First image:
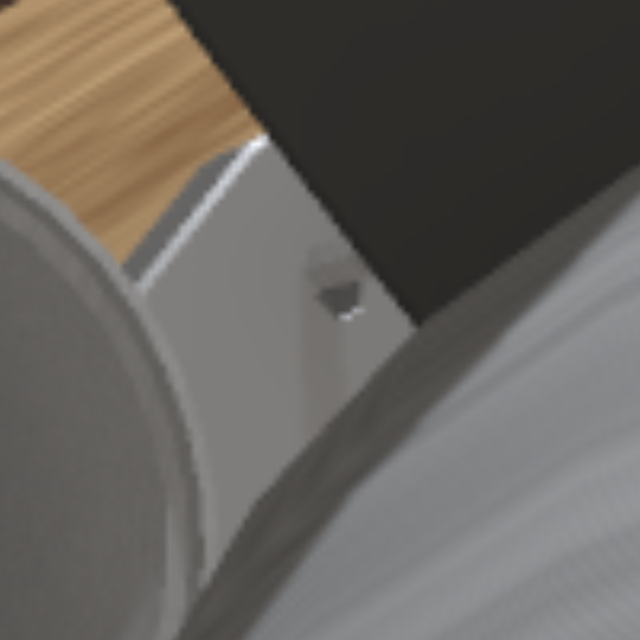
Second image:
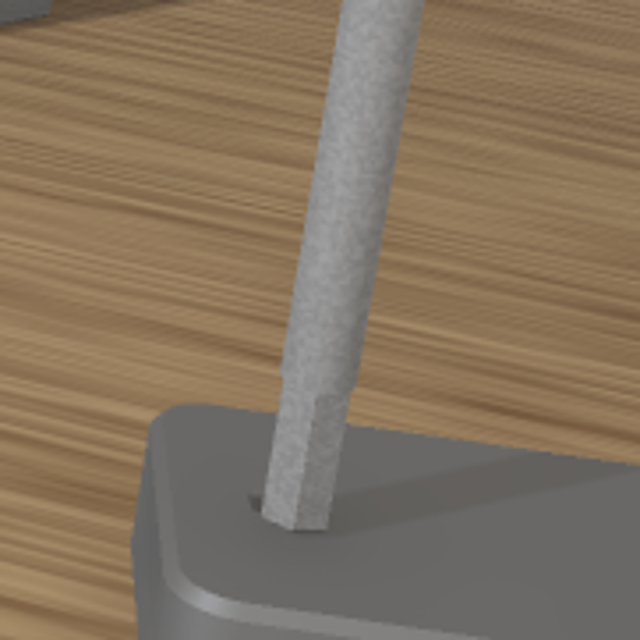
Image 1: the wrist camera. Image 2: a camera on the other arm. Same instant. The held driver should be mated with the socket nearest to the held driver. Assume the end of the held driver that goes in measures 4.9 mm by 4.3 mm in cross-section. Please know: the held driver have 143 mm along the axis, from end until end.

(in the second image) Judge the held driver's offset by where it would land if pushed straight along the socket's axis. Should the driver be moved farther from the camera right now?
Yes

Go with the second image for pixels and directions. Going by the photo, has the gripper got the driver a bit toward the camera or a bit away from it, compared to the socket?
A bit toward the camera, 3.1 mm.
